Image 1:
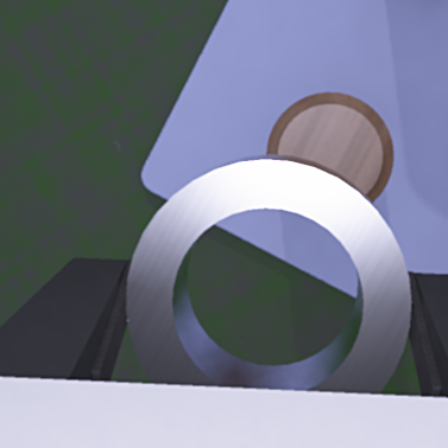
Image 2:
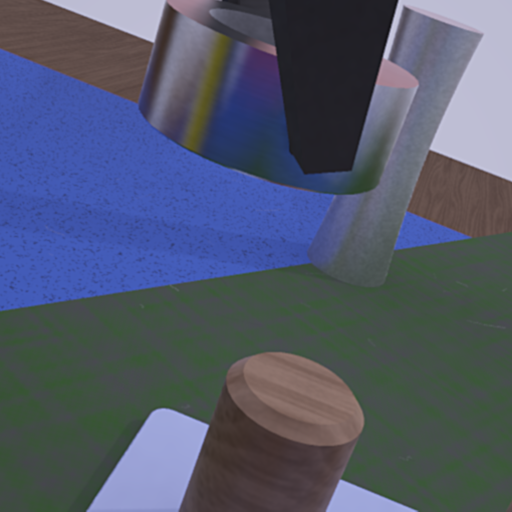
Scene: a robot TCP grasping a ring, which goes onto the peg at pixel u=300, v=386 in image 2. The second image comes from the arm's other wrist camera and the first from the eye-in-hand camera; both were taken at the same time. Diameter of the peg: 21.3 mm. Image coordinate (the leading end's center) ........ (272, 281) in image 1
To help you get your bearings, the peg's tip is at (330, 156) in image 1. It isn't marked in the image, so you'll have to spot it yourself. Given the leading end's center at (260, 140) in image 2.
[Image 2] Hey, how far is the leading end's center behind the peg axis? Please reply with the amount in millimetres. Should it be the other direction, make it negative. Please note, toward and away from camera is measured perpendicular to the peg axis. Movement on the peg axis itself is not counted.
1.6

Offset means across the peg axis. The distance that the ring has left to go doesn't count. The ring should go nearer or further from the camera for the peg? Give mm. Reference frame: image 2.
Nearer, 1.6 mm.
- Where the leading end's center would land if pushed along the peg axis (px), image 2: (193, 341)
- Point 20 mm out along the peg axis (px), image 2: (347, 267)
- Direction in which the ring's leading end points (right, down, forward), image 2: [-0.31, 0.88, 0.36]
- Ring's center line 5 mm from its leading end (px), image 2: (272, 105)
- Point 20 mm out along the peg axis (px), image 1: (333, 163)
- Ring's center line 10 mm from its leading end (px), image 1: (268, 296)
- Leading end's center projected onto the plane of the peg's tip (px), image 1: (279, 245)

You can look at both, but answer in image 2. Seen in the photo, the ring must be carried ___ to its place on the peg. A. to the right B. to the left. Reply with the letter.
A

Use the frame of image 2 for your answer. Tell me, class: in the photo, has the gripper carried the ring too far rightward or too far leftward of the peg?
It has carried it too far leftward.
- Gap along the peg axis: 32.3 mm

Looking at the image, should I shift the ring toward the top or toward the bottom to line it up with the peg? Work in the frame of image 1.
Shift it toward the top of the image.

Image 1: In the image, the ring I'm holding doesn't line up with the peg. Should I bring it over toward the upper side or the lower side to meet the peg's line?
upper
